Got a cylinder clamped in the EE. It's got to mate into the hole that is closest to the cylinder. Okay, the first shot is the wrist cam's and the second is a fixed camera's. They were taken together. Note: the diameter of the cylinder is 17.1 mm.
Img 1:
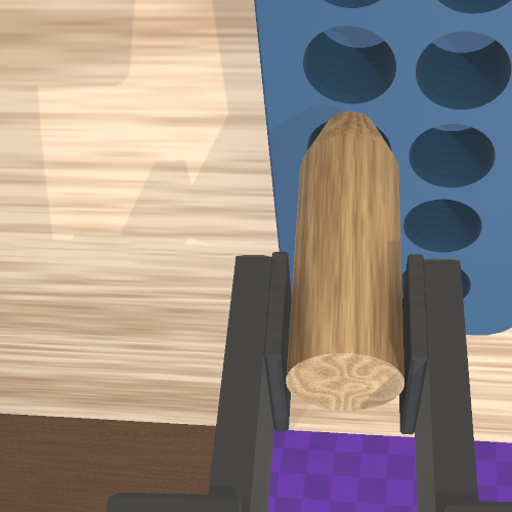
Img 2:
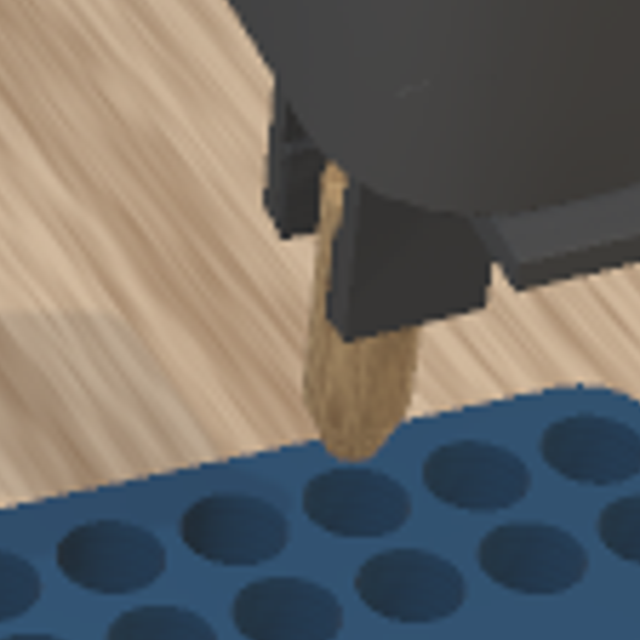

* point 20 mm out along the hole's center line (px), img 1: (339, 138)

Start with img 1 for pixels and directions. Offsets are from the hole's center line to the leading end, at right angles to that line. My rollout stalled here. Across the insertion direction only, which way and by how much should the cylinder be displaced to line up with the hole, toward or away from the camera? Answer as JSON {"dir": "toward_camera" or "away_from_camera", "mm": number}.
{"dir": "toward_camera", "mm": 3}

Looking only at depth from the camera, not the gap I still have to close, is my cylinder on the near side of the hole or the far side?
It's on the far side.
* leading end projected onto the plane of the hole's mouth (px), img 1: (356, 80)
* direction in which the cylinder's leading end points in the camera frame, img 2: [-0.01, 0.58, 0.81]
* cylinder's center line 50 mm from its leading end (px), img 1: (345, 373)
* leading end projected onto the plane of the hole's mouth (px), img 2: (342, 511)
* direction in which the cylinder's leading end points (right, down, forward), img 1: [0.03, -0.82, 0.57]
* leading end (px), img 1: (350, 129)
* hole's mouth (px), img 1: (349, 66)

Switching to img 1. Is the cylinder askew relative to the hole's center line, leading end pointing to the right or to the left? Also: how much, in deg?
left, 5°

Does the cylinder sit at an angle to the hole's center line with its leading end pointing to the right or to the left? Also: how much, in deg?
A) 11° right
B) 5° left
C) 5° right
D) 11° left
B

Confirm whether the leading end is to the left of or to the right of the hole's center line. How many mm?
right, 2 mm

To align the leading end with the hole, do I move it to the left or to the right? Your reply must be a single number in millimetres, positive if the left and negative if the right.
2
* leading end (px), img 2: (351, 441)
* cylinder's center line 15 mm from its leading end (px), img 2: (359, 370)
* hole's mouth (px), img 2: (356, 502)

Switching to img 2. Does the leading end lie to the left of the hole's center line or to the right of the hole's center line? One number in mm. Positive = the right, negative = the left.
-2

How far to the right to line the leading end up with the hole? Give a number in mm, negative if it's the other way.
2

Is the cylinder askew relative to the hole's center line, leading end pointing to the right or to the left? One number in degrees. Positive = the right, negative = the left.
1
